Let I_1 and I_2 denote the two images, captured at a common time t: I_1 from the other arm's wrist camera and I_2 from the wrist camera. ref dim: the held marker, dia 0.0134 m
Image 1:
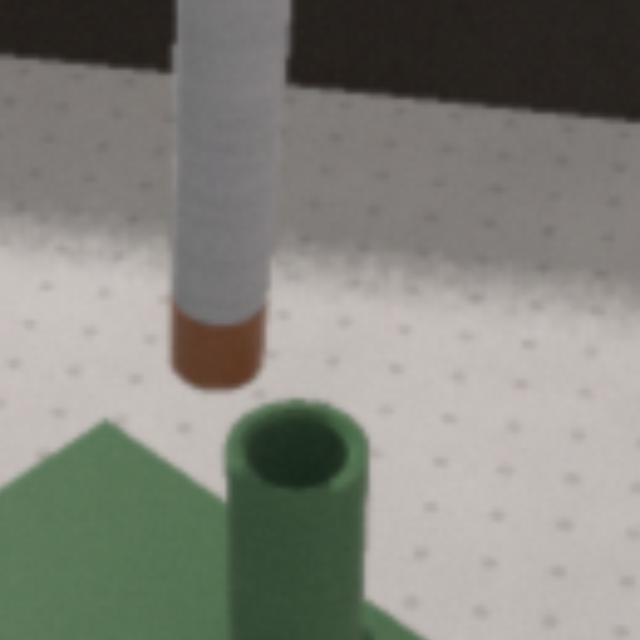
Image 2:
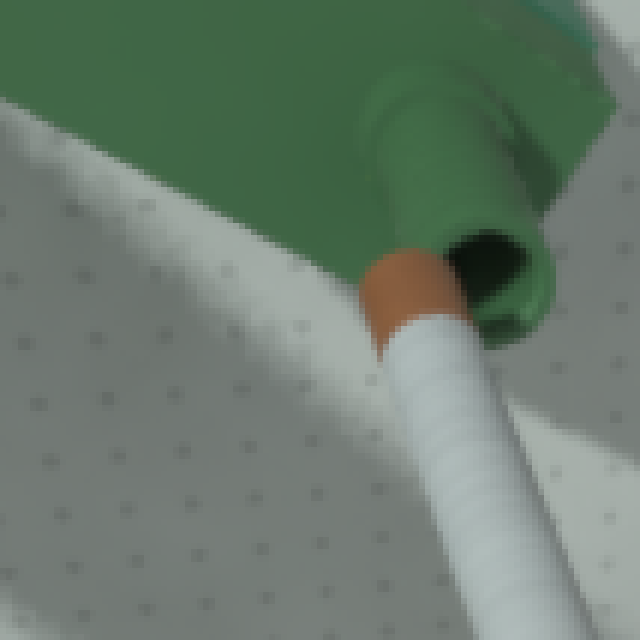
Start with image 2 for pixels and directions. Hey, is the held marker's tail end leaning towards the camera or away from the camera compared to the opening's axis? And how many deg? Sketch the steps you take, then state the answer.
Leading end at [406, 287]
50 mm back along its center line: [503, 547]
If it were straight, that would be at [472, 505]
The difference has a component of 52.1 px away from the camera
At about 7.02 px/mm, that's 52.1 / 7.02 = 7.4 mm
Its tail end leans asin(7.4 / 50) = 9° that way, so its leading end points towards the camera
Answer: Away, 9°
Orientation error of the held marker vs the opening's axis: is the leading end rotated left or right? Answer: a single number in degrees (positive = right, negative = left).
-2
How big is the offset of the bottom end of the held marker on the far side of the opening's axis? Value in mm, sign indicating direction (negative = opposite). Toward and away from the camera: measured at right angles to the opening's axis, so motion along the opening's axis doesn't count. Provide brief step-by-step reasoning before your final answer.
Image 2: leading end at [406, 287], opening at [487, 285]
Image 1: leading end at [216, 360], opening at [297, 448]
Let g be the gap along the axis, d the offset away from image 2's camera, and s the offset to the right in image 2
s ≈ -10.6 mm
In image 2 it looks -3.2 mm out along the axis: 0.5 g + 0.86 d + 0.04 s = -3.2
In image 1 it looks 12.1 mm out along the axis: 0.73 g - 0.68 d + 0.07 s = 12.1
Solving: g = 9.5 mm, d = -8.7 mm
Answer: -8.7
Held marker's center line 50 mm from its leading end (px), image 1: [229, 91]
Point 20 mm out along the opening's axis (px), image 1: [298, 338]
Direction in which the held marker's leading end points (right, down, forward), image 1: [-0.02, 0.58, 0.82]
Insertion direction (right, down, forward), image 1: [0.02, 0.69, 0.72]
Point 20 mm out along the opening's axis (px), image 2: [514, 360]
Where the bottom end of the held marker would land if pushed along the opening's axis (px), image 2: [396, 253]
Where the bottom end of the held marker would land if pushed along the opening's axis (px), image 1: [217, 410]
